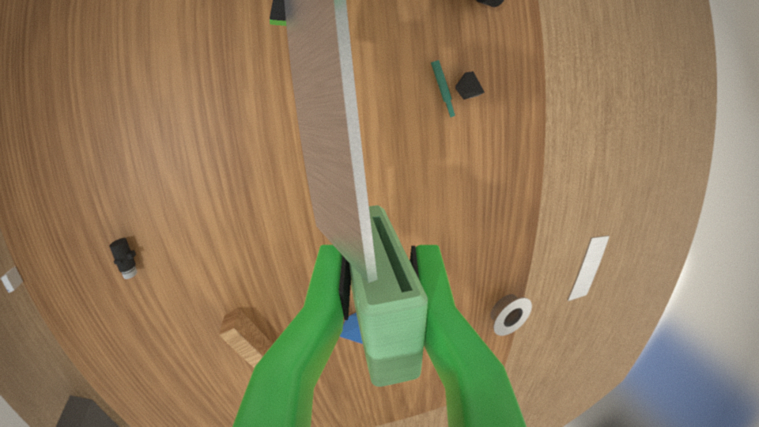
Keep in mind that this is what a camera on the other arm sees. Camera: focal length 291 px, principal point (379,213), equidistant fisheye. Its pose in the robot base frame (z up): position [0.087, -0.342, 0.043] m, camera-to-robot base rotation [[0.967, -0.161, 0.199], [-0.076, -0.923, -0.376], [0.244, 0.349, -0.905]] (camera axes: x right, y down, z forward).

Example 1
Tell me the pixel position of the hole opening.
(388,247)
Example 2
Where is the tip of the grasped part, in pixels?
(341,248)
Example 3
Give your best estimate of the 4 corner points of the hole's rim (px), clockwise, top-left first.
(371,216), (379,215), (412,290), (401,292)
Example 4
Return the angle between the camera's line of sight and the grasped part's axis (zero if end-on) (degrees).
61
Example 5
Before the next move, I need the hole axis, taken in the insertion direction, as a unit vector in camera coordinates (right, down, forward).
[0.05, 0.88, 0.47]
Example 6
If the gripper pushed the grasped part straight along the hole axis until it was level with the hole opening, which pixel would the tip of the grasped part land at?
(341,254)
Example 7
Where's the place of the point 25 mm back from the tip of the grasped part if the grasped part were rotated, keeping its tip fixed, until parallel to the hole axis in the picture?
(331,173)
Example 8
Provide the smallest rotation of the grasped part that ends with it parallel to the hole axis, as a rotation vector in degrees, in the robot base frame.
[5, 0, -1]
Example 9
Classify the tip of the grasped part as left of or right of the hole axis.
Left
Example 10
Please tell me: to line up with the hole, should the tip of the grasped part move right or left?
Right
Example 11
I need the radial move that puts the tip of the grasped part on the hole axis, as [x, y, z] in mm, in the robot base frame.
[15.3, -0.1, 0.9]
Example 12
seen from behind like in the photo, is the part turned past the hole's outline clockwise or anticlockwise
anticlockwise
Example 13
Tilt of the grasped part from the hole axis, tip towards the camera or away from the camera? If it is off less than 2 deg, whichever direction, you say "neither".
Towards
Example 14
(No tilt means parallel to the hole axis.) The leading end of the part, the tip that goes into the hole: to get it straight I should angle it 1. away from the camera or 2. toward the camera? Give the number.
1
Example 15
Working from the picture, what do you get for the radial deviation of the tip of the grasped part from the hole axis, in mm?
15
